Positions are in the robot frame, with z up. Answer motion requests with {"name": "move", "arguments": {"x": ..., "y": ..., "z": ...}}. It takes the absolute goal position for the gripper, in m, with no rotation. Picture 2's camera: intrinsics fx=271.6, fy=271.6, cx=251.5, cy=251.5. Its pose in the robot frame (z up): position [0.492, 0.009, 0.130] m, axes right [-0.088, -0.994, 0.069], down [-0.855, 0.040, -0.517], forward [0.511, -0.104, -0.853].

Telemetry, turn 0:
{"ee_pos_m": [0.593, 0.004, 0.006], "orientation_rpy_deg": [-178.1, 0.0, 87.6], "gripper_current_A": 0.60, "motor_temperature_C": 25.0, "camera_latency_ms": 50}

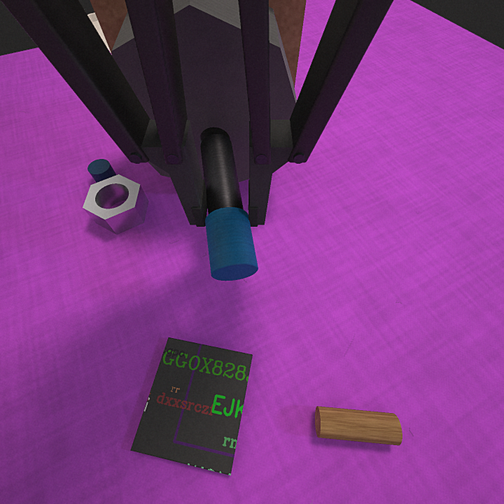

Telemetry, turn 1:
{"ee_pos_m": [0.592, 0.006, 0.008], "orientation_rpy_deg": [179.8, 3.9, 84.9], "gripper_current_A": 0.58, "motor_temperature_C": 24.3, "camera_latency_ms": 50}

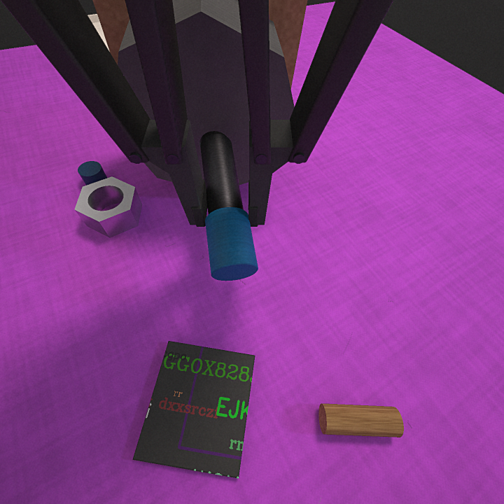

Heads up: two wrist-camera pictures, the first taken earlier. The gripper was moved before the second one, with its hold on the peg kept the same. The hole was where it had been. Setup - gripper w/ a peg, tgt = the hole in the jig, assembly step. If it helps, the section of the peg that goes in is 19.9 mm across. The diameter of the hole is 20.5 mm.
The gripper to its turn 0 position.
{"name": "move", "arguments": {"x": 0.593, "y": 0.004, "z": 0.006}}
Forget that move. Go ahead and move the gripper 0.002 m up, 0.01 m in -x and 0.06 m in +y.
{"name": "move", "arguments": {"x": 0.582, "y": 0.066, "z": 0.010}}
